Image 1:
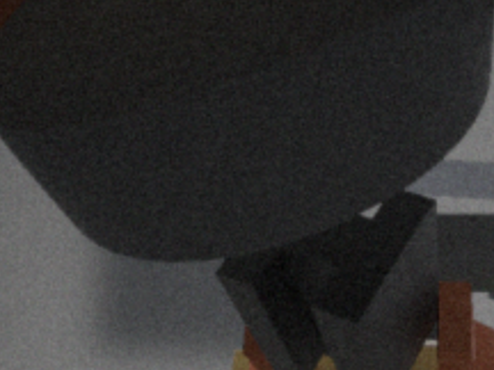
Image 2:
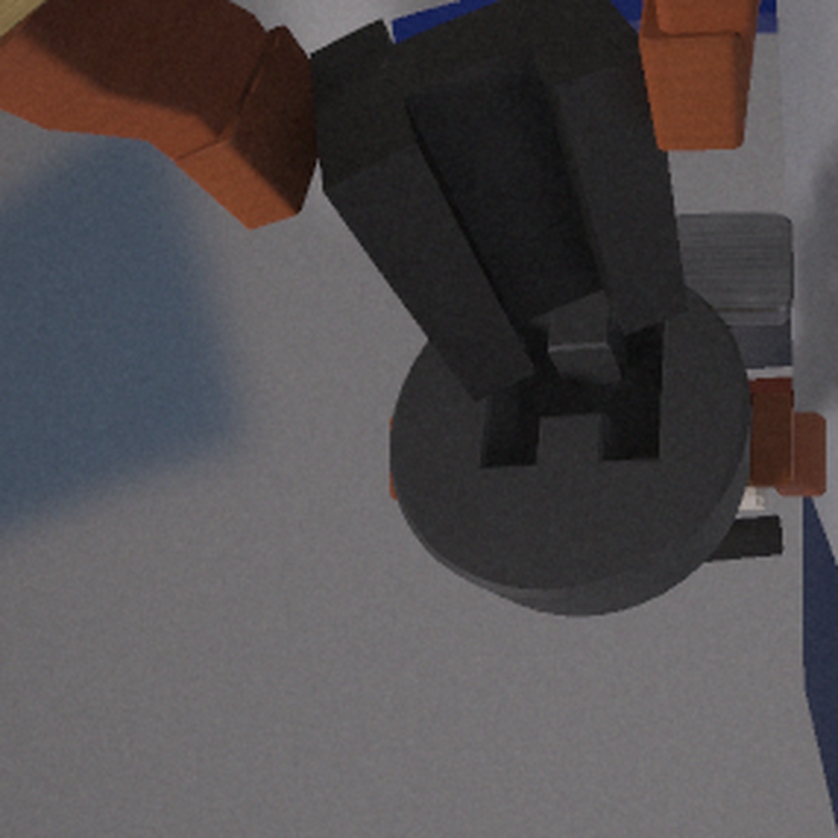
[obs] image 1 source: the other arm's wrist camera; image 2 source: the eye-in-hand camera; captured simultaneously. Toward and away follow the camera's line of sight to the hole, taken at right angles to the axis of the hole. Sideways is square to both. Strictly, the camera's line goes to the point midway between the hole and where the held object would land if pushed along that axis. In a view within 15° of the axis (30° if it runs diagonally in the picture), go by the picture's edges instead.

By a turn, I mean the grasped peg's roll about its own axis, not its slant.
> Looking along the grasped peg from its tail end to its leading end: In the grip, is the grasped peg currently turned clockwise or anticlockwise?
Anticlockwise
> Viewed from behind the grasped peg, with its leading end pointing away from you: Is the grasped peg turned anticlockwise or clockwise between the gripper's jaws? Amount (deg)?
Anticlockwise, 24°
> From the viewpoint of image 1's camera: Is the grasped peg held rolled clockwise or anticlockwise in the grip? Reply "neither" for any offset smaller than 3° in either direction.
Clockwise
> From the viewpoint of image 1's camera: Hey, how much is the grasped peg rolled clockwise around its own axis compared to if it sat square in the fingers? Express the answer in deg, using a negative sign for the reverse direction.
+24
